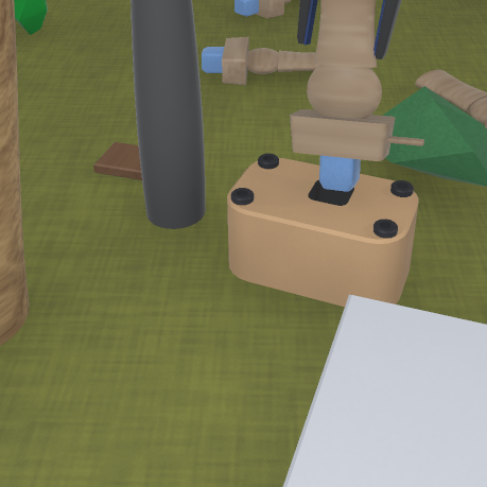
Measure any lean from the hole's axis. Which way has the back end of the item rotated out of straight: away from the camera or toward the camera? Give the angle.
Away from the camera, 18°
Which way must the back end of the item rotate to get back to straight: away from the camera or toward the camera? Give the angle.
Toward the camera, 18°
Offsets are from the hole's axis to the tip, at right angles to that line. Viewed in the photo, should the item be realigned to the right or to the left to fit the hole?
Left
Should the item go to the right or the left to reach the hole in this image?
The left
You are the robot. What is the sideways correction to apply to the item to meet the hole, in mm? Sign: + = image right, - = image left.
-2 mm
